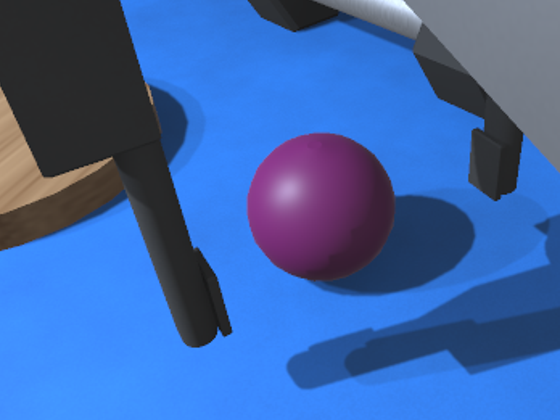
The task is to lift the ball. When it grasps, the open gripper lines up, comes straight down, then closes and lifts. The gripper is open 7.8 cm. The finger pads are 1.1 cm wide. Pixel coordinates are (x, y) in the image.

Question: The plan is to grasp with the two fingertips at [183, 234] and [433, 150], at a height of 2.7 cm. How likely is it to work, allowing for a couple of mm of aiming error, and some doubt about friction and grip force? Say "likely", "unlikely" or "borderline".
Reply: borderline
